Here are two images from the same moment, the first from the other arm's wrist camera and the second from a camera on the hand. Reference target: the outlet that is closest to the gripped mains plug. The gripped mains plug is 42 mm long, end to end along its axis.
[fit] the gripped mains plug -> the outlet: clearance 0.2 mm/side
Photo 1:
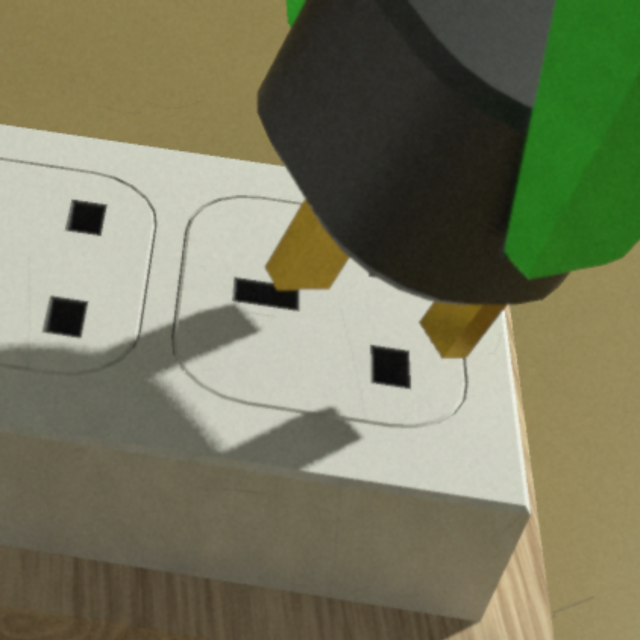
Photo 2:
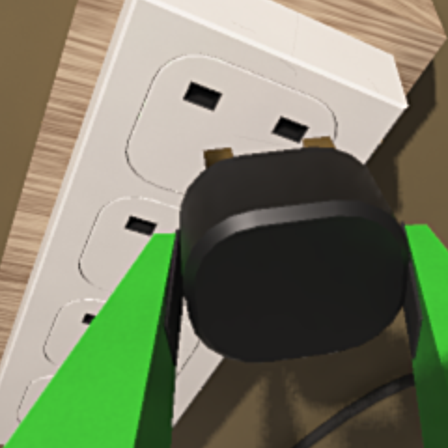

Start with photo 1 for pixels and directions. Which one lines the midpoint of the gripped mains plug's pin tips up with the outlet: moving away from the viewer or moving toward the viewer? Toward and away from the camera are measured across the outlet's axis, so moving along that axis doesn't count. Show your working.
Photo 1: leading end at (342, 281), outlet at (320, 302)
Photo 2: leading end at (269, 188), outlet at (230, 144)
Let g be the gap along the axis, d the offset away from photo 1's camera, and s the offset to the right in photo 1
s ≈ 2.1 mm
In photo 1 it looks 3.3 mm out along the axis: 0.77 g + 0.64 d = 3.3
In photo 2 it looks 9.9 mm out along the axis: 0.61 g - 0.44 d - 0.66 s = 9.9
Solving: g = 11.9 mm, d = -9.2 mm
Answer: Away
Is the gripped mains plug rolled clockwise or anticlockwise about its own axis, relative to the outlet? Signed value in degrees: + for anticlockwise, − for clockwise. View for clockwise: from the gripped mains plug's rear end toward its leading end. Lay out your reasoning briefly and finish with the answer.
Across its leading end, its midline runs from (296, 206) to (393, 363)
Matched to the outlet, that would run from (341, 215) to (343, 354)
So it's rolled about 28° anticlockwise
Answer: 28
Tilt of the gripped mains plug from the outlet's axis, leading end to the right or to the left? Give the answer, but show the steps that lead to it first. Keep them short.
Leading end at (342, 281)
30 mm back along its center line: (462, 96)
If it were straight, that would be at (399, 81)
The difference has a component of 65.3 px to the right
At about 8.94 px/mm, that's 65.3 / 8.94 = 7.3 mm
Its rear end leans asin(7.3 / 30) = 14° that way, so its leading end points to the left
Answer: Left
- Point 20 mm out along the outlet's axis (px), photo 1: (351, 186)
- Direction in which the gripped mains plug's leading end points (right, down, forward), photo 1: [-0.33, 0.67, 0.67]
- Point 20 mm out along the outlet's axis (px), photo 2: (231, 201)
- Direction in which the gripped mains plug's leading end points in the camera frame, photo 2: [-0.15, -0.57, 0.81]
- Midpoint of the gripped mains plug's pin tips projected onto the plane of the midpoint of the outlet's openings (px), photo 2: (267, 155)
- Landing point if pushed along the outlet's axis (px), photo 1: (323, 348)
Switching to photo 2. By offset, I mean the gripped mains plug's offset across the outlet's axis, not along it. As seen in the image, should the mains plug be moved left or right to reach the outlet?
Left
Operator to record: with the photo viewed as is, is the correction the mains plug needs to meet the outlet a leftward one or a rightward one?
Leftward
